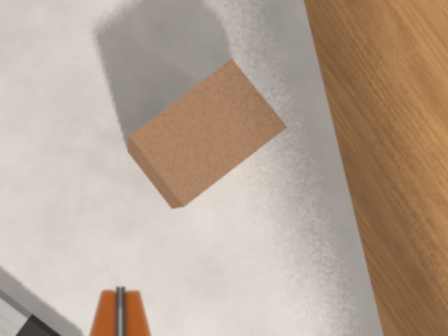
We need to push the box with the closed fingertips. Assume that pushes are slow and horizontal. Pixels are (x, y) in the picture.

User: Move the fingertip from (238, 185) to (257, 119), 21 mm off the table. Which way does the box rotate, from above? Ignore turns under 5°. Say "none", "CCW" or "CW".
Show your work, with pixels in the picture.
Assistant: In the picture, it goes mostly up.
The center of mass is at (198, 140).
The push's line passes right of the center of mass.
Pushing up, right of the center of mass, turns it counterclockwise.
Answer: CCW
